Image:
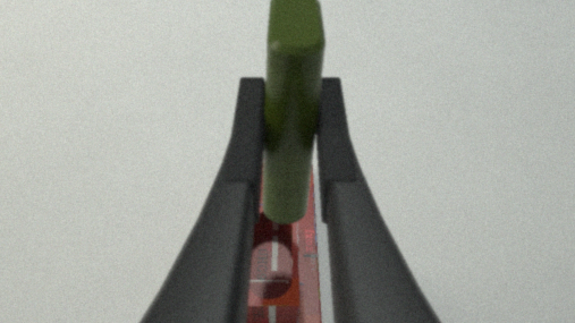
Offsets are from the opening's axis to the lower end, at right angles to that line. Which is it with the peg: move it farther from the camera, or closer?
Move it closer to the camera, 3.1 mm.

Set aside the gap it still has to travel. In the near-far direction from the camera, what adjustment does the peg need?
Move it nearer the camera.

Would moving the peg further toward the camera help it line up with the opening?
Yes

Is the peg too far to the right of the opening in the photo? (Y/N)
Y

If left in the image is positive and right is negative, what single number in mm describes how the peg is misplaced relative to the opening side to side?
-4.5 mm

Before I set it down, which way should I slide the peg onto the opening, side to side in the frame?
Left

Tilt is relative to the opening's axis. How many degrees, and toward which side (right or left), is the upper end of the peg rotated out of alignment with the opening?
2.5° to the right

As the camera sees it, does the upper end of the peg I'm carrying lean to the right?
Yes
